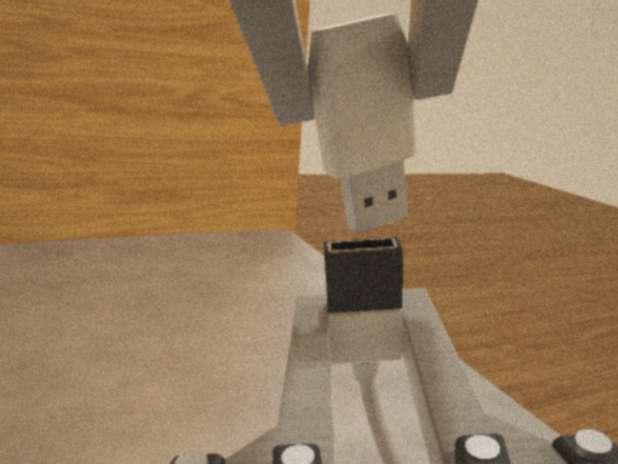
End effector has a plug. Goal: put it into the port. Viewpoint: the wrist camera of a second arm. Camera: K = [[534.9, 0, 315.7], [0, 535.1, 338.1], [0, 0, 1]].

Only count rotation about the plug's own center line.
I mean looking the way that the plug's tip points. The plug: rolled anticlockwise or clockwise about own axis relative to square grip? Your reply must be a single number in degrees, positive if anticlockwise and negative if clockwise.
+23.3
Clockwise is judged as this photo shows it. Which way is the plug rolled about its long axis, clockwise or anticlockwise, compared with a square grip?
anticlockwise
